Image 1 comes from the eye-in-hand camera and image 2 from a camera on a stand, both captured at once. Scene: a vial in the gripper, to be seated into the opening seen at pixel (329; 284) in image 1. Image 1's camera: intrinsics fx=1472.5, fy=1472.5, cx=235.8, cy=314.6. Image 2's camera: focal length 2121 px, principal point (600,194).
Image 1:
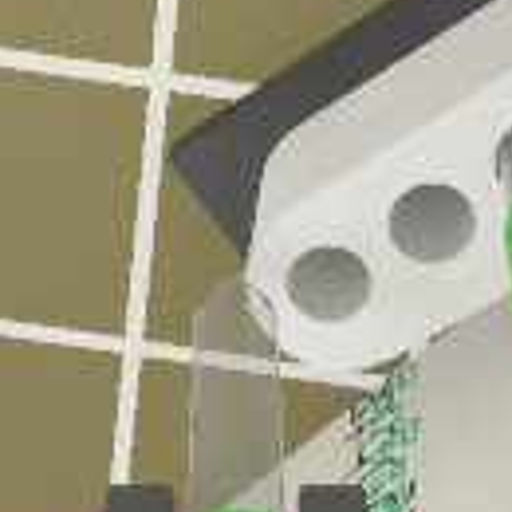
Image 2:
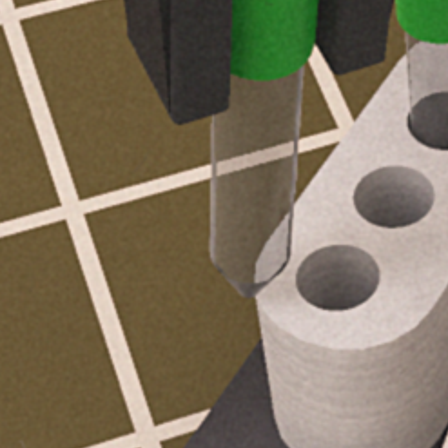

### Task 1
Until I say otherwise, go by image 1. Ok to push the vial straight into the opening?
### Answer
Not yet. Swing the vial's tail end 5° left and 6° closer to the camera, pivoting on its tip. Move the vial 12 mm right. Then guide it straight in.
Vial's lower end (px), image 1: (236,281)
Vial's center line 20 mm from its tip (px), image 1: (236,370)
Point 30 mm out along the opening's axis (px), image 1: (322,399)
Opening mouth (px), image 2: (337,277)
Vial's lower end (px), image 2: (248,289)
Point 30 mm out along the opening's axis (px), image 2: (322,131)
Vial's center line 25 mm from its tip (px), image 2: (253,178)
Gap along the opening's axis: 3 mm
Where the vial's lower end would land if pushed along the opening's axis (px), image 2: (251,303)
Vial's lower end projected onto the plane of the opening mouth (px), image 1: (238,271)
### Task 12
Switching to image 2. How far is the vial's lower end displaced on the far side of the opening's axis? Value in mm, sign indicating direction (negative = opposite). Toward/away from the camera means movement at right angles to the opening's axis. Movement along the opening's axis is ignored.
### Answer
-2
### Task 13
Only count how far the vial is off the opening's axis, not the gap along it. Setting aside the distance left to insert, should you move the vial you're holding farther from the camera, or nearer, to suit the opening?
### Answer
Farther
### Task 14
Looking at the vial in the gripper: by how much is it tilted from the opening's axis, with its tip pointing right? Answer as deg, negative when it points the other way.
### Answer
-6
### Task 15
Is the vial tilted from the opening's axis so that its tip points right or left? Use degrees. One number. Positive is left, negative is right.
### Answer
6
